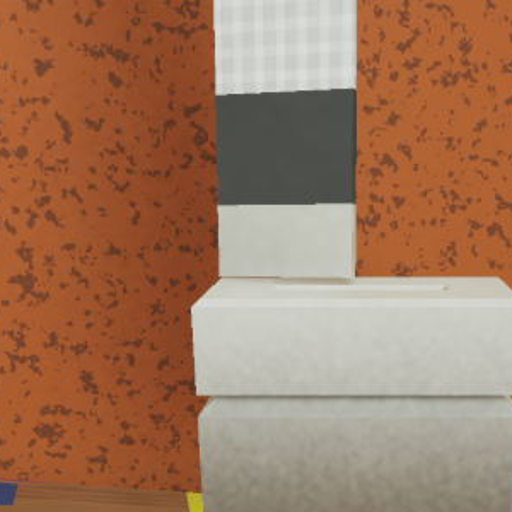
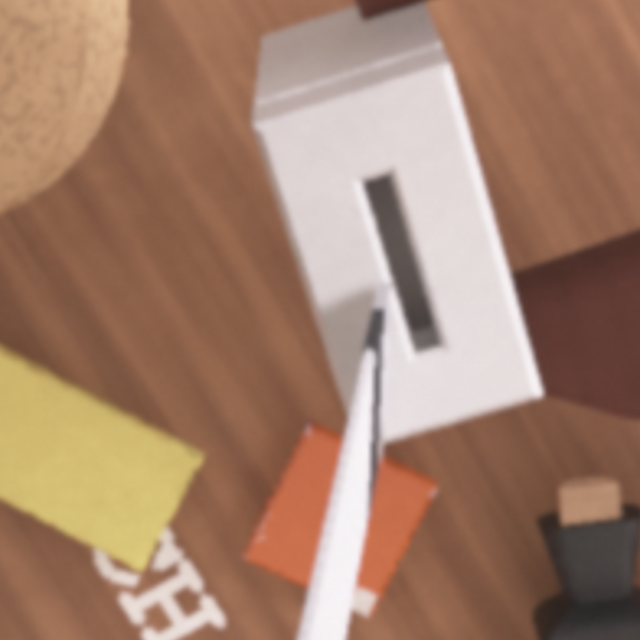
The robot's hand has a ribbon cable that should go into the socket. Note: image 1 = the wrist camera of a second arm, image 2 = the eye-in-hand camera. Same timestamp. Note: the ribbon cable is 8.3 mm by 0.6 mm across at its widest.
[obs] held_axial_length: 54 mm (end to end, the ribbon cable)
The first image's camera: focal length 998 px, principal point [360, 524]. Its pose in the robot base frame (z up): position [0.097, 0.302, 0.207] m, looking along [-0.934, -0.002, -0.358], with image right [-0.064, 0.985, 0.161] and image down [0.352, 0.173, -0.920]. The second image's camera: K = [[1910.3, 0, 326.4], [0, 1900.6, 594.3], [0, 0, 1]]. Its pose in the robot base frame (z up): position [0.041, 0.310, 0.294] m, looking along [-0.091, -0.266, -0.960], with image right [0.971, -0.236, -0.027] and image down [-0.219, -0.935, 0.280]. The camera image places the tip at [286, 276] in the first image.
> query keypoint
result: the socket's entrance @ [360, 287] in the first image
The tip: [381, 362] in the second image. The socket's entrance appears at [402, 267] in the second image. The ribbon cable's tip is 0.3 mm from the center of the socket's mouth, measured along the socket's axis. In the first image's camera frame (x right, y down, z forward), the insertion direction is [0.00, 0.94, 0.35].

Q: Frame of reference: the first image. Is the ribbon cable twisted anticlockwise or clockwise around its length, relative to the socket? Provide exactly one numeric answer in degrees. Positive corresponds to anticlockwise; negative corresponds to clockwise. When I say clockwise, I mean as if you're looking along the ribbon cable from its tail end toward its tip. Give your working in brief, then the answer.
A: Across its tip, its midline runs from [221, 276] to [353, 277]
Matched to the socket, that would run from [214, 276] to [357, 277]
So it's rolled about 19° clockwise
=> -19

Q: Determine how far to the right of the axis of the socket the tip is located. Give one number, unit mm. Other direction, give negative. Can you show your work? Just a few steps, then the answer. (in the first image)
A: Tip at [286, 276], socket at [360, 287]
Gap along the axis ≈ 0.3 mm
Pushed straight in, it lands at [286, 282]
Its miss has a component of 73.8 px to the left
Scale that way ≈ 17.46 px/mm
Offset = 73.8 / 17.46 = 4.2 mm
=> -4.2

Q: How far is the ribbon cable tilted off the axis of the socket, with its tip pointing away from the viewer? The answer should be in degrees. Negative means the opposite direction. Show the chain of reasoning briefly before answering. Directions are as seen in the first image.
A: Tip at [286, 276]
10 mm back along its center line: [284, 92]
If it were straight, that would be at [281, 90]
The difference has a component of 1.2 px away from the viewer
At about 1.15 px/mm, that's 1.2 / 1.15 = 1.0 mm
Its tail end leans asin(1.0 / 10) = 6° that way, so its tip points toward the viewer
=> -6

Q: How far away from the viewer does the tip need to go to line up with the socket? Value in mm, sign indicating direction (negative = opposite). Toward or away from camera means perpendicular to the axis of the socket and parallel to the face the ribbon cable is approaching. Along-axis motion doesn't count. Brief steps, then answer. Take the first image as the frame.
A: The first image: tip at [286, 276], socket at [360, 287]
The second image: tip at [381, 362], socket at [402, 267]
Let g be the gap along the axis, d the offset away from the first image's camera, and s the offset to the right in the first image
s ≈ -4.2 mm
In the first image it looks 0.6 mm out along the axis: 0.99 g + 0.13 d = 0.6
In the second image it looks -1.9 mm across the axis (right is positive): -0.99 d - 0.15 s = -1.9
Solving: g = 0.3 mm, d = 2.6 mm
=> -2.6
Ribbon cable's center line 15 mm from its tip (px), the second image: [357, 479]
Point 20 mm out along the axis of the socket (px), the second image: [426, 403]
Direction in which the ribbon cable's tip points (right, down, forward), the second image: [0.09, -0.45, 0.89]
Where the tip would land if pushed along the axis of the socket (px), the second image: [381, 361]

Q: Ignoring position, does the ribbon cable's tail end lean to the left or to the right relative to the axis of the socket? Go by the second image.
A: Left

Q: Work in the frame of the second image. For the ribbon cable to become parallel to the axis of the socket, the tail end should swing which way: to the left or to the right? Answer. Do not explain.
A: Right
